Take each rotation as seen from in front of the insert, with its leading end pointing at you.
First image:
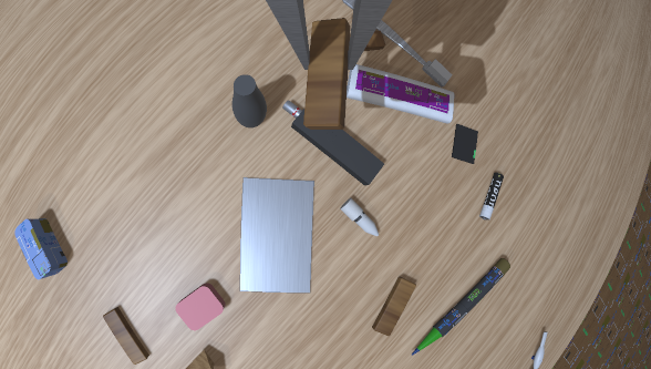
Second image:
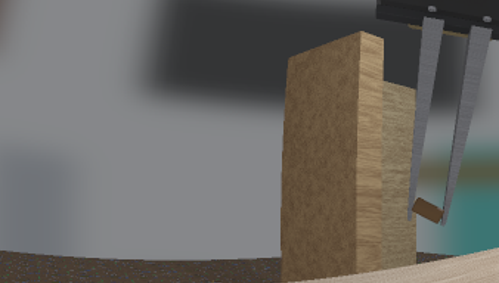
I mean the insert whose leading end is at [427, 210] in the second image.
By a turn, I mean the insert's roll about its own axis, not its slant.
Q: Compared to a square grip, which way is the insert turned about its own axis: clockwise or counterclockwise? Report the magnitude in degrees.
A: clockwise, 19 degrees
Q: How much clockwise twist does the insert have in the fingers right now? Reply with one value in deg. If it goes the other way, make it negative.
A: 19
